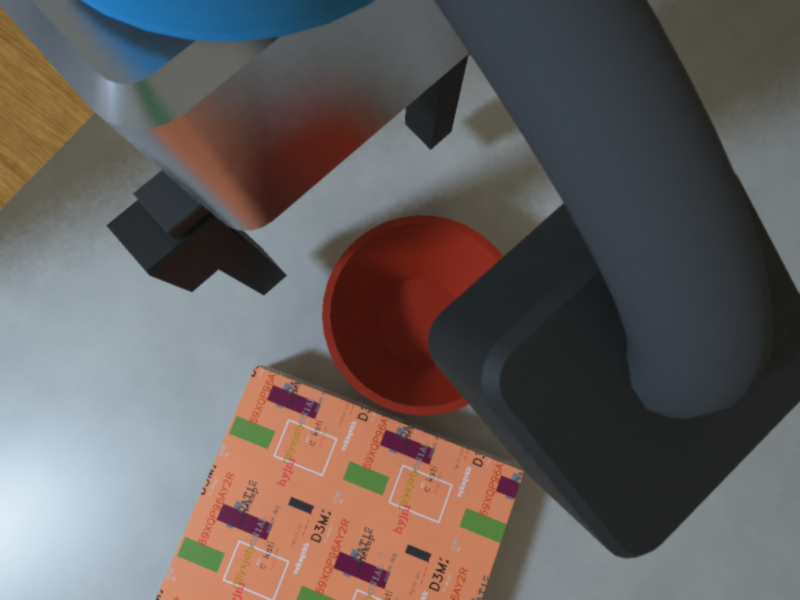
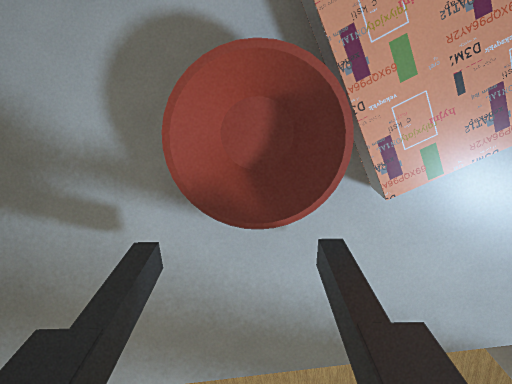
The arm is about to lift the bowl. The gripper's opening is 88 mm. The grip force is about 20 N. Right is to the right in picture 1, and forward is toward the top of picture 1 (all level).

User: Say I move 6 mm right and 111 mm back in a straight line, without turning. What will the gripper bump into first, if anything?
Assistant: The bowl
